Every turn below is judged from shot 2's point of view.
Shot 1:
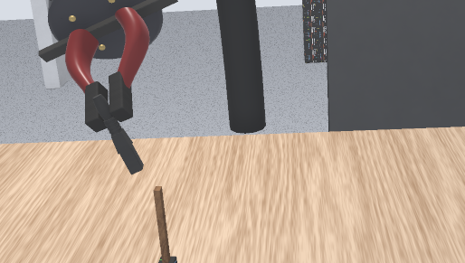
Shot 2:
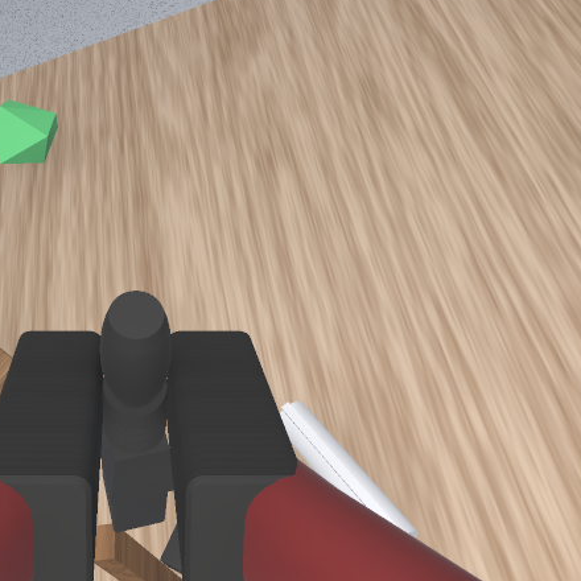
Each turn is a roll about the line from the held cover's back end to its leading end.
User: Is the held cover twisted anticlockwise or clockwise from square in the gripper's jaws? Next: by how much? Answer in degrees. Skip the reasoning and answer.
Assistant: anticlockwise, 13°
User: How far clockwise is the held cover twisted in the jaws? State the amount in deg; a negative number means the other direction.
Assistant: -13
